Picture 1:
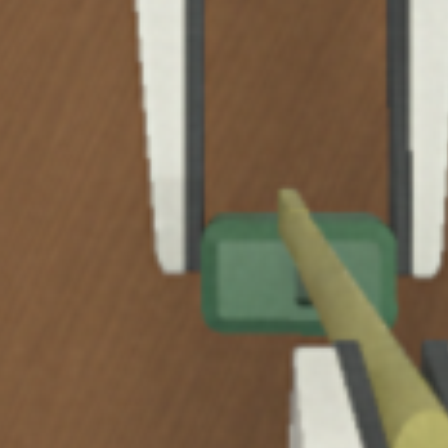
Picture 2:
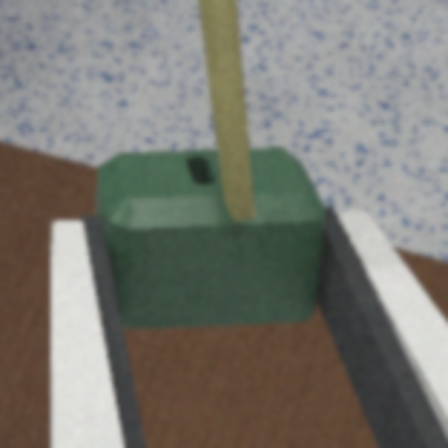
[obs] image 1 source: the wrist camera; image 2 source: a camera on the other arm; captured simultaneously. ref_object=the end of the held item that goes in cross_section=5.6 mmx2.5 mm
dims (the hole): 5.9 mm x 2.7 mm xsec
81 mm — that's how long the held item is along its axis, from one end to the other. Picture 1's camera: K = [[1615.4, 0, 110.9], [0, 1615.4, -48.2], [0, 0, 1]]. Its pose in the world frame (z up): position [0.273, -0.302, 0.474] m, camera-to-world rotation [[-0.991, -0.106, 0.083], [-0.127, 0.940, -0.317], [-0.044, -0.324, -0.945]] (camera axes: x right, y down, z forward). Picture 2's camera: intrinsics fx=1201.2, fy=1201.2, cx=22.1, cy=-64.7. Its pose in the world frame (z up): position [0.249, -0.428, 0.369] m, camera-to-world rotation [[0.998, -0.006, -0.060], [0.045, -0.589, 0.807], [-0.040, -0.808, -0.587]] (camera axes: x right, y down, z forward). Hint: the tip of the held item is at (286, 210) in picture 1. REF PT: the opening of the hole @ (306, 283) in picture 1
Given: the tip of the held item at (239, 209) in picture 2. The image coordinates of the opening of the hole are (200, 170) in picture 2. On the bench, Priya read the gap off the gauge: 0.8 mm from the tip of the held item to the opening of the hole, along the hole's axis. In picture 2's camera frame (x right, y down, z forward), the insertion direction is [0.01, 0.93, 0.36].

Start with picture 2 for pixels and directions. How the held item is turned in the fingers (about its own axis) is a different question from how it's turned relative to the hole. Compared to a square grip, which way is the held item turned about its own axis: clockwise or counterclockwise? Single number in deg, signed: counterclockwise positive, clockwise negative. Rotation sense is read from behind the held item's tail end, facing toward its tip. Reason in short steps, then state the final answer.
Across its tip, its midline runs from (228, 210) to (250, 207)
Square in the fingers, that would run from (228, 210) to (250, 207)
So it's rolled about 0°
=> 0
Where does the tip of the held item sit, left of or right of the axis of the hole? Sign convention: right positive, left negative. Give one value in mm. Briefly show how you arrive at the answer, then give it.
Tip at (239, 209), hole at (200, 170)
Gap along the axis ≈ 0.8 mm
Pushed straight in, it lands at (239, 215)
Its miss has a component of 41.4 px right
Scale that way ≈ 9.04 px/mm
Offset = 41.4 / 9.04 = 4.6 mm
=> 4.6
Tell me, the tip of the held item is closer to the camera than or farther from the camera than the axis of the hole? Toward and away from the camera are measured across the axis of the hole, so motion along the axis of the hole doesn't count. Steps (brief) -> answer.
Tip at (239, 209), hole at (200, 170)
Gap along the axis ≈ 0.8 mm
Pushed straight in, it lands at (239, 215)
Its miss has a component of 41.0 px closer to the camera
Scale that way ≈ 4.9 px/mm
Offset = 41.0 / 4.9 = 8.4 mm
=> Closer
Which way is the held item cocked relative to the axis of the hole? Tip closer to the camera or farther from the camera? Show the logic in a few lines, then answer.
If it were straight, the held item would be seen about 57° from end-on
It's seen about 64° from end-on
Its tail end leans 64 - 57 = 7° farther from the camera, so its tip points closer to the camera
=> Closer
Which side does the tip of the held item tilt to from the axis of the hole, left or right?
Right
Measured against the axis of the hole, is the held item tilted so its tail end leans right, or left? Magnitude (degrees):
Left, 9 deg
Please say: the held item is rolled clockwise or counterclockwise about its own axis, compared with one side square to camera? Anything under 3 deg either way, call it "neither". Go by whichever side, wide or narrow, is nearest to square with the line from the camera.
Counterclockwise
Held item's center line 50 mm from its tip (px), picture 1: (356, 335)
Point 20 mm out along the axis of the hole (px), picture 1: (310, 306)
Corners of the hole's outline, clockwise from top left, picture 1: (295, 259), (316, 260), (317, 307), (295, 306)
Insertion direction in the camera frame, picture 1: [0.10, 0.07, 0.99]
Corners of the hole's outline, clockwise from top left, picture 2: (184, 157), (207, 156), (217, 184), (193, 185)
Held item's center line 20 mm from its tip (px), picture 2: (221, 34)
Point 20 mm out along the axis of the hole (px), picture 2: (209, 13)
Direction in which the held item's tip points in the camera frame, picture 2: [0.14, 0.97, 0.22]
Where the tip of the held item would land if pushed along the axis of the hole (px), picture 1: (286, 210)
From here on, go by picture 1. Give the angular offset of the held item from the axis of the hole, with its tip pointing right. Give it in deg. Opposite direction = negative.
-7
